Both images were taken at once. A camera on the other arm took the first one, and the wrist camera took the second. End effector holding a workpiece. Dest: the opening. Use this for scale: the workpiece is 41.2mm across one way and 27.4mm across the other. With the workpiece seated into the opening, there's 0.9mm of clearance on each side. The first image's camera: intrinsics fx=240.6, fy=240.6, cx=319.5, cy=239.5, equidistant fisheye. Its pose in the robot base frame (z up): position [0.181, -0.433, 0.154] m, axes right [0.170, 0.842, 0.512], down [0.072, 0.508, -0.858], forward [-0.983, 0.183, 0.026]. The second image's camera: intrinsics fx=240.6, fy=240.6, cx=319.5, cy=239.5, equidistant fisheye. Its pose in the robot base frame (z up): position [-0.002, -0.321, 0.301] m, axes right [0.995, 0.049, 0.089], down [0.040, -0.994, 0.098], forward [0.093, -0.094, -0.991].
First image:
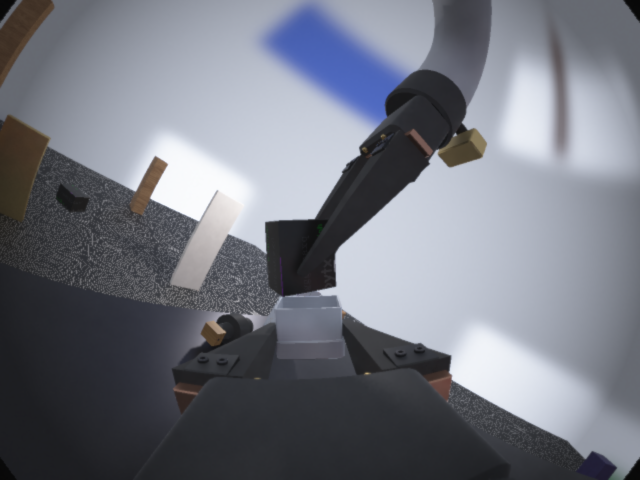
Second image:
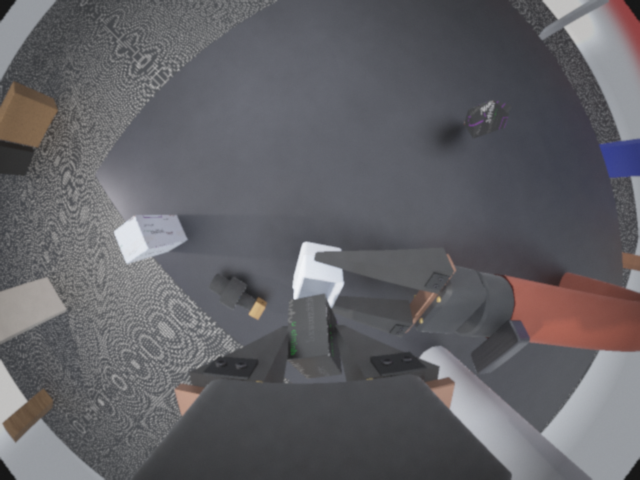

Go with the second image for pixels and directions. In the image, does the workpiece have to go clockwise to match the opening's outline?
Yes.
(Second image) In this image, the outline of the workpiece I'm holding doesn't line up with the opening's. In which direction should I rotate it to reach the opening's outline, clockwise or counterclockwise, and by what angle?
Clockwise, 29.8°.
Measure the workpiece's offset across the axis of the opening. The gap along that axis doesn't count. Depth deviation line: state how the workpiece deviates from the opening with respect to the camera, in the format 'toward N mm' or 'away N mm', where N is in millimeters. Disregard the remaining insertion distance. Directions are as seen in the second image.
away 4 mm
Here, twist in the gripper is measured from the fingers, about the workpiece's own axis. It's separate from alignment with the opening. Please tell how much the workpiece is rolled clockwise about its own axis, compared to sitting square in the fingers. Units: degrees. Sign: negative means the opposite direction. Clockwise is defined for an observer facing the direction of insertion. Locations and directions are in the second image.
-16.1
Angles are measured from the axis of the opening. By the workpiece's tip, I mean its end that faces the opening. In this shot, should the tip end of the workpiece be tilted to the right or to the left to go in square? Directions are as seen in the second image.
It should be tilted to the right.
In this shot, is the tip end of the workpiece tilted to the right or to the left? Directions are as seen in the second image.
It's tilted to the left.
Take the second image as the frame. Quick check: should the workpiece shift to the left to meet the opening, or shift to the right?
It should shift to the right.
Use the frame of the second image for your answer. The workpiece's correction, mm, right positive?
1 mm
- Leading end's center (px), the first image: (301, 287)
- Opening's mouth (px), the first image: (308, 301)
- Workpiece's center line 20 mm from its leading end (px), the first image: (300, 260)
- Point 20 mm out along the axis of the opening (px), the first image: (307, 275)
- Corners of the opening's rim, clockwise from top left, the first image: (282, 297), (336, 295), (339, 306), (276, 308)
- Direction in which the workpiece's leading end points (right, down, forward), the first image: [0.04, 1.00, 0.07]
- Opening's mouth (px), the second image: (316, 297)
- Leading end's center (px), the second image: (314, 311)
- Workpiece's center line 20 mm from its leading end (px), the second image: (315, 333)
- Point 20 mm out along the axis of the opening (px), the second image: (316, 318)
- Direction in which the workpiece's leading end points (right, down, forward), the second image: [-0.04, -0.63, 0.78]
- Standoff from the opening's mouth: 11 mm
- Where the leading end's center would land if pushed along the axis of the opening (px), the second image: (314, 300)
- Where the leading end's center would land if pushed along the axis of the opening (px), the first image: (302, 301)
